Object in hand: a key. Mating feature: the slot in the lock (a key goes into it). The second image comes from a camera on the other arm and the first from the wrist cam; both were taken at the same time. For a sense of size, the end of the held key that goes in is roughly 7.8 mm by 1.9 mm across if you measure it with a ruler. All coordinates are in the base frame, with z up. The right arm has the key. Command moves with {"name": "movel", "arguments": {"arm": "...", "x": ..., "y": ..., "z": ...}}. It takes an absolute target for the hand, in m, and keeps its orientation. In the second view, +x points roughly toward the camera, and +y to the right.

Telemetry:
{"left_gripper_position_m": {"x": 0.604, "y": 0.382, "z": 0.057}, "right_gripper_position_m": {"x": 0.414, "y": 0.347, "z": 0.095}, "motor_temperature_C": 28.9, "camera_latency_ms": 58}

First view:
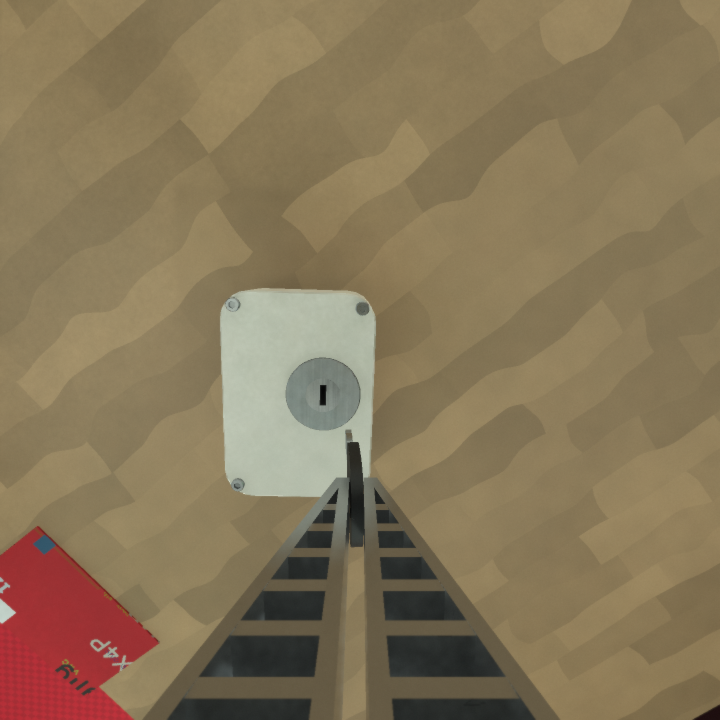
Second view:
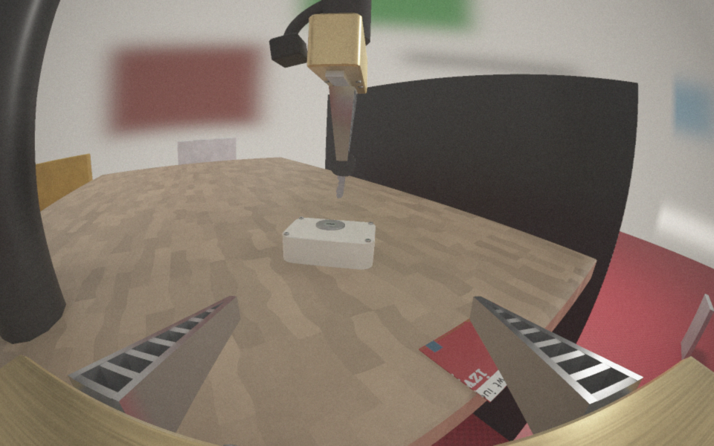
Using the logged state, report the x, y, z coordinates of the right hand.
{"x": 0.414, "y": 0.347, "z": 0.095}
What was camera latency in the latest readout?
58 ms
